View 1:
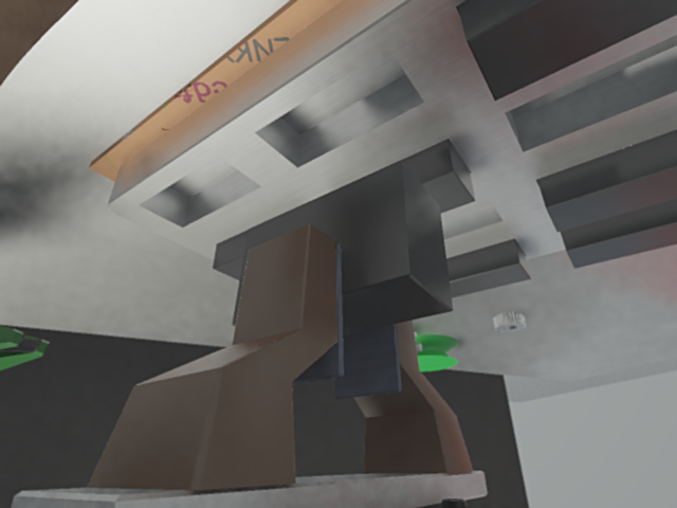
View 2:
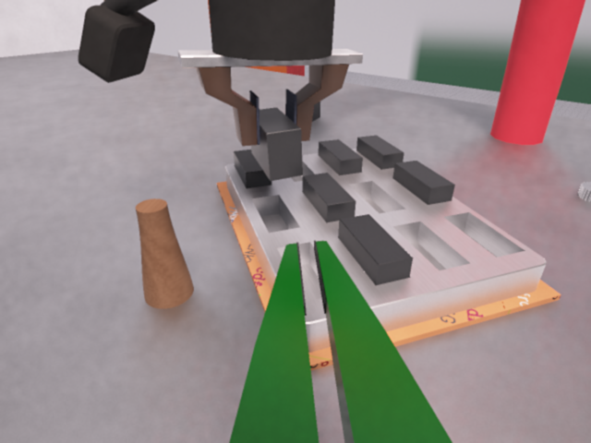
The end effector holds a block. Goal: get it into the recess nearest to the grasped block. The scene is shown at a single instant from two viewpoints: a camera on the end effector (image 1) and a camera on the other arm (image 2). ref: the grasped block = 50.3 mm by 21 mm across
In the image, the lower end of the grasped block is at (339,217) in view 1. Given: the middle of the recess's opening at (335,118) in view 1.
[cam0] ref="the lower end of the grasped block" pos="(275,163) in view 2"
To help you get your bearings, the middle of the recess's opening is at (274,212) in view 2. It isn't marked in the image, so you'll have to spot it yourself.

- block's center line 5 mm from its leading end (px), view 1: (338,231)
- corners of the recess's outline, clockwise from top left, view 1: (254,132), (388,48), (424,102), (297,168)
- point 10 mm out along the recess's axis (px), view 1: (335,141)
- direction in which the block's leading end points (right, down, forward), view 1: [0.03, -0.86, 0.51]
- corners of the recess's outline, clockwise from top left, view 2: (251,198), (278,194), (300,227), (268,232)
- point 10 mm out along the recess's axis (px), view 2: (273,199)
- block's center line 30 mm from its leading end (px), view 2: (272,119)
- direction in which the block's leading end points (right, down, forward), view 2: [0.04, 0.86, 0.52]
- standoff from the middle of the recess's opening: 36.7 mm
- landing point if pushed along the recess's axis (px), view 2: (277,211)
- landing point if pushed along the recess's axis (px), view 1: (339,122)

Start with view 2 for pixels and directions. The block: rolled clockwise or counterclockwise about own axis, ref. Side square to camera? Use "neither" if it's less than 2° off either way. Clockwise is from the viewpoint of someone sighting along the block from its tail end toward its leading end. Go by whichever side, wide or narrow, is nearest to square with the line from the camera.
counterclockwise

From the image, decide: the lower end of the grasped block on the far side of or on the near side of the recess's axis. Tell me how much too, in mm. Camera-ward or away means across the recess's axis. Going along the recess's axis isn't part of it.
far side, 0.4 mm

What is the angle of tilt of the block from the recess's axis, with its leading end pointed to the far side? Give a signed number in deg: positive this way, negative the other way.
0.8

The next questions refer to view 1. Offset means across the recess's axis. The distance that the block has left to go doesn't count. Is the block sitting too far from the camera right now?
Yes
